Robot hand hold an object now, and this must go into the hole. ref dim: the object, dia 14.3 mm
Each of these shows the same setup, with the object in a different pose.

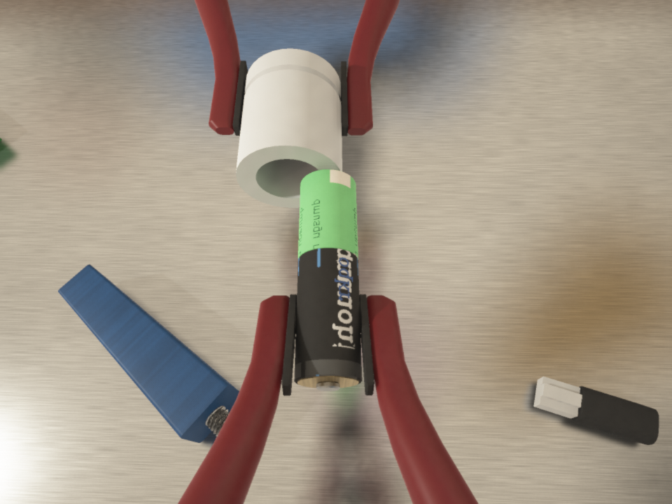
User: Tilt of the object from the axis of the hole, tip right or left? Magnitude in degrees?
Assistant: 0 deg

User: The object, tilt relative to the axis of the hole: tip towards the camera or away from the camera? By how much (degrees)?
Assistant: 0 deg

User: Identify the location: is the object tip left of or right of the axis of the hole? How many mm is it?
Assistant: 9.9 mm right
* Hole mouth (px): (289, 179)
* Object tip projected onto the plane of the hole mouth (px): (328, 184)
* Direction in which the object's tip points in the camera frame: [-0.01, -0.90, 0.44]
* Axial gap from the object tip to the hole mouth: 0.1 mm

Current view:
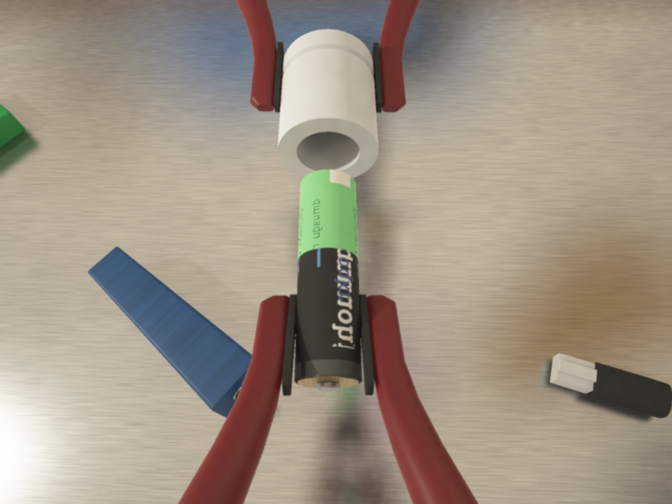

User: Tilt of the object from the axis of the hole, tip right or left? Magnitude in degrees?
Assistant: 0 deg

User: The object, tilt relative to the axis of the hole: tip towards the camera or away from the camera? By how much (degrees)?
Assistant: 0 deg

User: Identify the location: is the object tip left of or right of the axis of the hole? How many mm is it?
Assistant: 0.0 mm
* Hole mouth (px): (328, 153)
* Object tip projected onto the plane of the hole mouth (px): (328, 153)
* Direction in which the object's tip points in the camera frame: [-0.01, -0.90, 0.44]
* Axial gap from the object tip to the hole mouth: 10.3 mm

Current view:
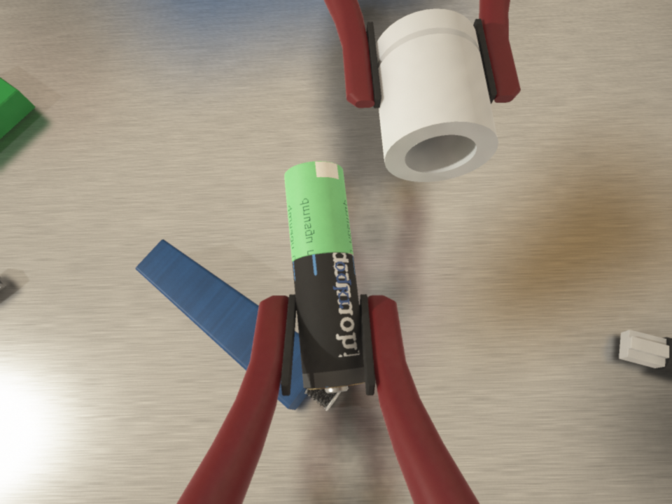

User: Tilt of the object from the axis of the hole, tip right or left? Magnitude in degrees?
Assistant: 2 deg left

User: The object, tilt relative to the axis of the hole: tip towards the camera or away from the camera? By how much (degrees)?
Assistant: 7 deg towards

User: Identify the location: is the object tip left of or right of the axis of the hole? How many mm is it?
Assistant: 30.7 mm left
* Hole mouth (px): (440, 155)
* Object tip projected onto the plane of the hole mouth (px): (313, 166)
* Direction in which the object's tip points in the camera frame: [-0.11, -0.97, 0.22]
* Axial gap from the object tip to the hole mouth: 1.8 mm

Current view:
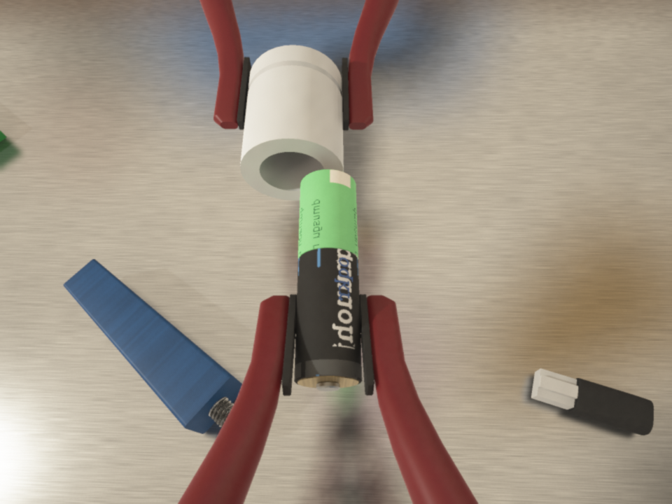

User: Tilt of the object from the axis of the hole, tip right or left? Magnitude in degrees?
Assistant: 0 deg

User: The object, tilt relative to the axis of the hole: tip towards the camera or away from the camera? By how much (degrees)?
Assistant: 0 deg

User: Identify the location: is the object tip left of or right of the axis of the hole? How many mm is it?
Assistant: 9.4 mm right
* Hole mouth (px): (292, 172)
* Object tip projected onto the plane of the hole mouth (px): (328, 172)
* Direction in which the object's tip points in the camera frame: [-0.01, -0.90, 0.44]
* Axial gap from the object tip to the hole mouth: 3.8 mm
